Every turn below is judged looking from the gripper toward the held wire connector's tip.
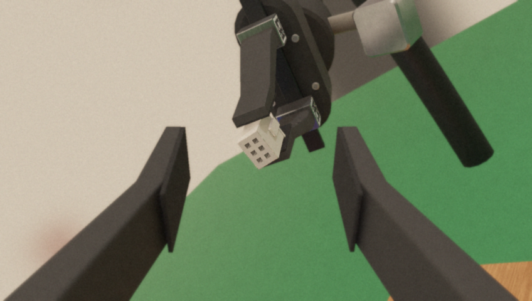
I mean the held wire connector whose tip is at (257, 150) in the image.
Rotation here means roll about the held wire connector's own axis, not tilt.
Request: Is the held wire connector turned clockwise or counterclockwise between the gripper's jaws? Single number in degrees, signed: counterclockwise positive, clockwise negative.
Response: -12.3
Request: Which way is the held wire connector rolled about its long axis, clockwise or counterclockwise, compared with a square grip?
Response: Clockwise
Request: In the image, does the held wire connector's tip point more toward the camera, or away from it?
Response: Toward
